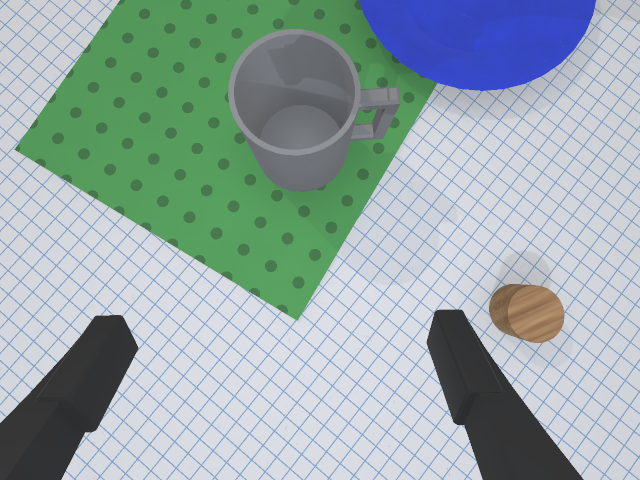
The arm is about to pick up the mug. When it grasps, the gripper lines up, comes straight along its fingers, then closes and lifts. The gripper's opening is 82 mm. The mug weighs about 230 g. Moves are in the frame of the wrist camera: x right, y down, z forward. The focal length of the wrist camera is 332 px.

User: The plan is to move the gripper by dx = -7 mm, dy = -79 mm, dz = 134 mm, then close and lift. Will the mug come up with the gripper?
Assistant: No.

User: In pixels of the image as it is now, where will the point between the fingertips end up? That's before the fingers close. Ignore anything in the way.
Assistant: (294, 159)
